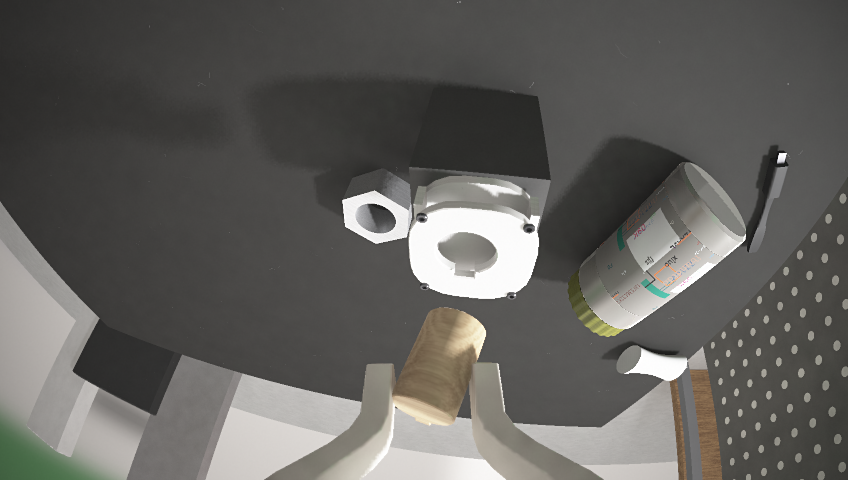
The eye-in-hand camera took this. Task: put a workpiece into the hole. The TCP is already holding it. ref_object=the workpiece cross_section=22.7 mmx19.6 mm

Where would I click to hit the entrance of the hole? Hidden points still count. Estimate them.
(465, 254)
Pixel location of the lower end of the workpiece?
(456, 325)
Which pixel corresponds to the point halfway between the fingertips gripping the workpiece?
(432, 373)
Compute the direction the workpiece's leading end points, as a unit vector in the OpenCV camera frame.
[0.37, -0.70, 0.62]
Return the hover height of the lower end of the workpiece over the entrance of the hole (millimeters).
30
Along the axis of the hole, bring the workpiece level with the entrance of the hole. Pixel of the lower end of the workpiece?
(465, 253)
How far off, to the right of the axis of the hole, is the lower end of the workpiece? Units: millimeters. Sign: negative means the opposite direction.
0
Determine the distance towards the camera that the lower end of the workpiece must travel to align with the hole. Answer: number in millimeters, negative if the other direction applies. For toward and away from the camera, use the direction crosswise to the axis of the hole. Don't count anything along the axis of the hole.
-1
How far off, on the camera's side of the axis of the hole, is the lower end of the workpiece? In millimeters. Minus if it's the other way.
1
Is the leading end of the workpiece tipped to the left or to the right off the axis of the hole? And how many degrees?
12° right
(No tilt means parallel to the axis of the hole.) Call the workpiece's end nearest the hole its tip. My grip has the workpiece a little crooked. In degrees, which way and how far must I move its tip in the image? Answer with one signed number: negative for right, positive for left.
12°
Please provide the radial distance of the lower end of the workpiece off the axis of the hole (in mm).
1
